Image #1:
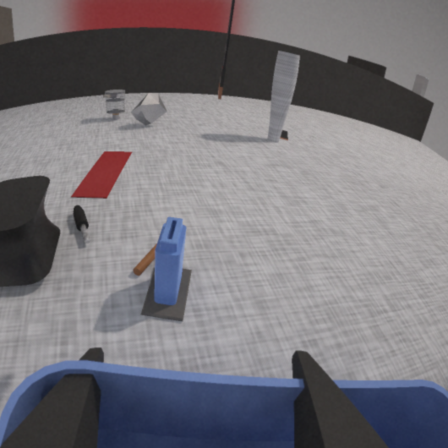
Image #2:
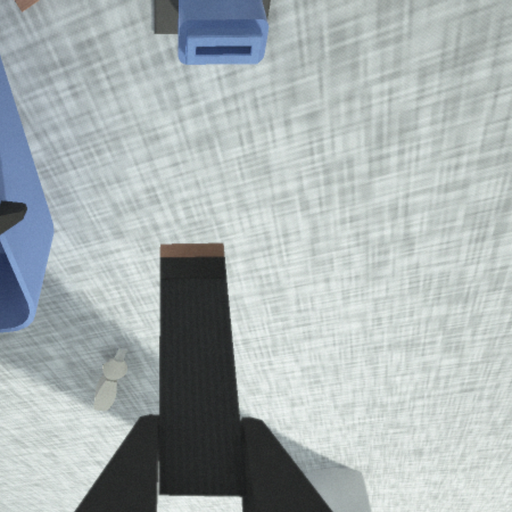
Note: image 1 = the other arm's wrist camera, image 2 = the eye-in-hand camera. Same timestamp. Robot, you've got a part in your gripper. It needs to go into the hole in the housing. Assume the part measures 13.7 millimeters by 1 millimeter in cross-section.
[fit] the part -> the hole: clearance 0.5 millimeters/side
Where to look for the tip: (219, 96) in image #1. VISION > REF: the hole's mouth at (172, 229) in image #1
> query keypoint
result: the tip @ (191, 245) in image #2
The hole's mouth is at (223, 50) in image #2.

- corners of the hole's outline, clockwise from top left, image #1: (172, 219), (176, 220), (171, 239), (167, 238)
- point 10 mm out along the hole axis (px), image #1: (173, 210)
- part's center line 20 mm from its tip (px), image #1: (228, 38)
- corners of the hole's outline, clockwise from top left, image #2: (196, 47), (251, 46), (250, 54), (195, 55)
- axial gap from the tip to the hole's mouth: 62.0 mm
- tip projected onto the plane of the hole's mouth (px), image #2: (188, 100)
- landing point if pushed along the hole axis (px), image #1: (200, 244)
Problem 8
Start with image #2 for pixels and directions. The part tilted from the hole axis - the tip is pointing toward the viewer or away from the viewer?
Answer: toward
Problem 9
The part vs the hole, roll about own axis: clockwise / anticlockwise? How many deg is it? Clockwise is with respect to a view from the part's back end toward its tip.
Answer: anticlockwise, 1 degree
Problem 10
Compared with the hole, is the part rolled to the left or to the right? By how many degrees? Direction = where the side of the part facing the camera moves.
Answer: left, 1 degree
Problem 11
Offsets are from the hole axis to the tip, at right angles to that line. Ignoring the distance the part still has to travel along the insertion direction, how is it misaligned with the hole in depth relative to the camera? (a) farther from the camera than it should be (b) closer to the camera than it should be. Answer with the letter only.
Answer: a
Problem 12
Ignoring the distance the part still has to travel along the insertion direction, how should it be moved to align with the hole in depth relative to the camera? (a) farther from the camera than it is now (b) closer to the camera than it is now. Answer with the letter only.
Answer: b
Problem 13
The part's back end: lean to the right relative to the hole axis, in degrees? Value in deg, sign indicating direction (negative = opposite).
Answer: 1
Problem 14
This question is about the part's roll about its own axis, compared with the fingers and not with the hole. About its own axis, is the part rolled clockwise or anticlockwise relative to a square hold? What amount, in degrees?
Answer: 0 degrees
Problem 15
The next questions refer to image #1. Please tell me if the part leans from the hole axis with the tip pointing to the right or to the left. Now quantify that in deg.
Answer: left, 3 degrees
